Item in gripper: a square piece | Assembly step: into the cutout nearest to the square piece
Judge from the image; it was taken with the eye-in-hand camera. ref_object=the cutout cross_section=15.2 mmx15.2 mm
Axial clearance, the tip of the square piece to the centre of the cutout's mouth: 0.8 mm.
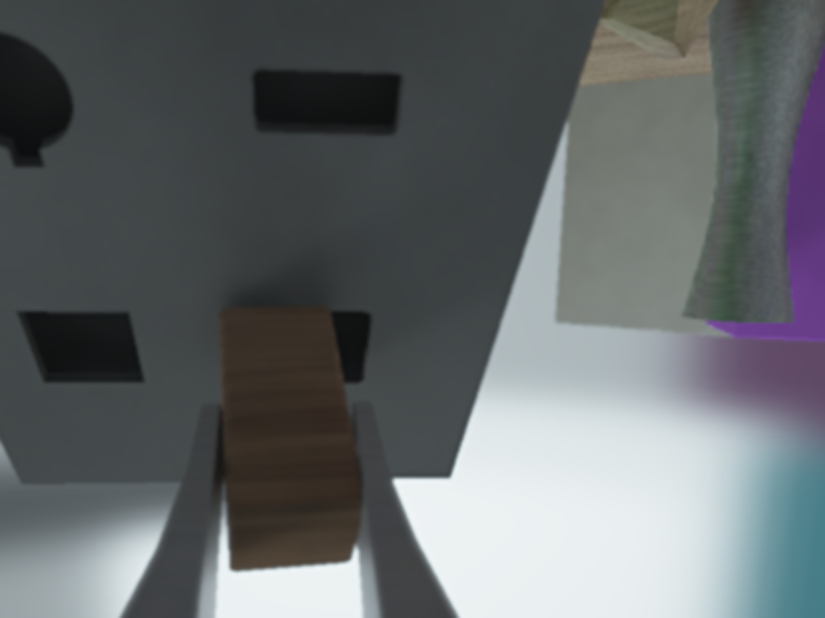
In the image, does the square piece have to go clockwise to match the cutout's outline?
No.
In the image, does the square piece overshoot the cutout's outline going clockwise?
Yes.
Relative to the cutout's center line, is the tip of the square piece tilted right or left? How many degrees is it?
4.8° left
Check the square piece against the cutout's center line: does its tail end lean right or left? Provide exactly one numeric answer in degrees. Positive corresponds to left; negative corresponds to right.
-4.8
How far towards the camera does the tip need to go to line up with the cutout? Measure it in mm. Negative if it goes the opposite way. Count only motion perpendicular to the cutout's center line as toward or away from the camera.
-2
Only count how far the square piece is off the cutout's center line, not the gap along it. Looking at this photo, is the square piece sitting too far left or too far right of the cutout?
It's sitting too far left.
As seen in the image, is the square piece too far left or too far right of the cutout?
Too far left
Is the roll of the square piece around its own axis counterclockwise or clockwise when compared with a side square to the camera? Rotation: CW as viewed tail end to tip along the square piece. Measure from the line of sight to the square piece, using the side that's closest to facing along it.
Clockwise
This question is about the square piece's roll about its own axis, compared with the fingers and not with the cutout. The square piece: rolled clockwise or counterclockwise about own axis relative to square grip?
Clockwise
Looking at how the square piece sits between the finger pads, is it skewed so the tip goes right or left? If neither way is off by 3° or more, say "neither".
Left
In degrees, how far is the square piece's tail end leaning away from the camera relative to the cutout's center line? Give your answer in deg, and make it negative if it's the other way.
+0.2
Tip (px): (273, 345)
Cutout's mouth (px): (315, 349)
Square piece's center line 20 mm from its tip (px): (286, 464)
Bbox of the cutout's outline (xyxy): [260, 310, 373, 384]
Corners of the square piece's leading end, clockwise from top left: (218, 307), (331, 305), (321, 378), (220, 382)
